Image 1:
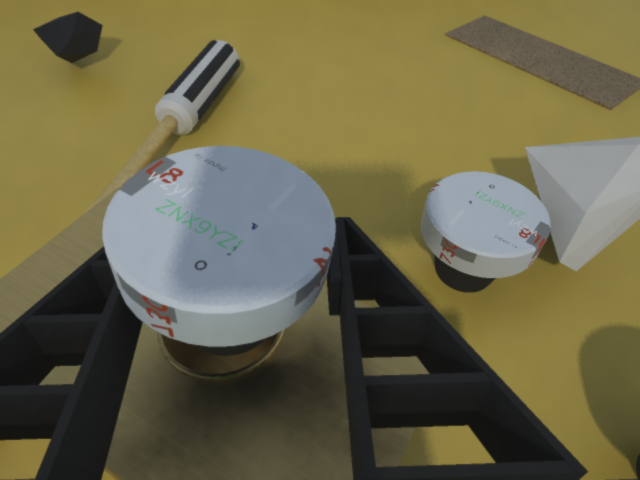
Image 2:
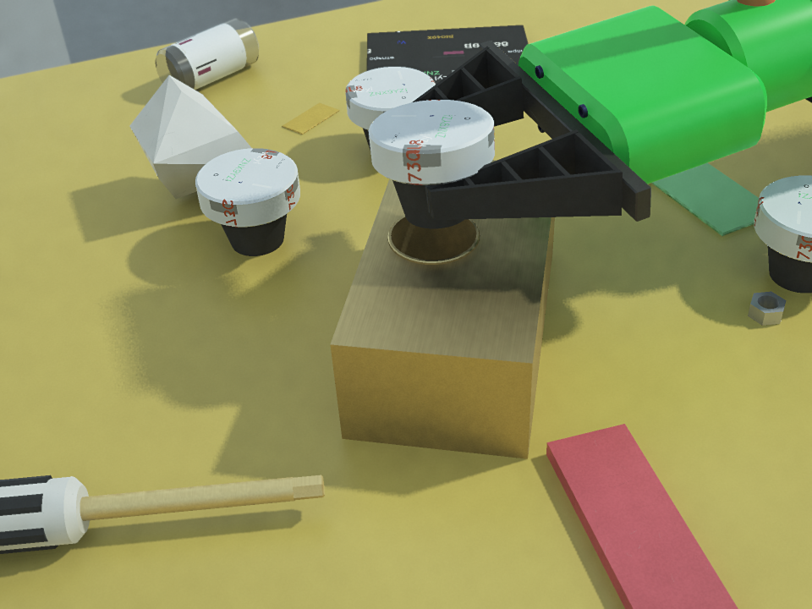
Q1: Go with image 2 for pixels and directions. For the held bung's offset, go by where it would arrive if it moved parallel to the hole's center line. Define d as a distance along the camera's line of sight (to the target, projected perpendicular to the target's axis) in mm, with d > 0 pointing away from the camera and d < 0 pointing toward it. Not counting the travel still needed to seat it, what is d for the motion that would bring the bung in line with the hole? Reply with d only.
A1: -4
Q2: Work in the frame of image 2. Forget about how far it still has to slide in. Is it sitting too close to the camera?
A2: No
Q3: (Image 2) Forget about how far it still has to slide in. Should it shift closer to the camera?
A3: Yes
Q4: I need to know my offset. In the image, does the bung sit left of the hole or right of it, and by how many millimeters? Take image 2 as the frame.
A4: Right of it, 2 mm
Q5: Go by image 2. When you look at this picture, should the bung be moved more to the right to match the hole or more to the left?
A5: left
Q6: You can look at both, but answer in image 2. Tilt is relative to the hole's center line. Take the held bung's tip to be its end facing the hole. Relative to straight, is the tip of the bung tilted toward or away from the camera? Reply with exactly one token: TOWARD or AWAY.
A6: TOWARD
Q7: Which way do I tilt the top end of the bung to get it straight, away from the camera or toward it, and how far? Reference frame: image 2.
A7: Toward the camera, 6 degrees
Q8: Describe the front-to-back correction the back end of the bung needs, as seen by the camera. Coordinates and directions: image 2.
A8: Leaning toward the camera
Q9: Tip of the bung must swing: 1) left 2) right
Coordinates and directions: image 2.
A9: 1
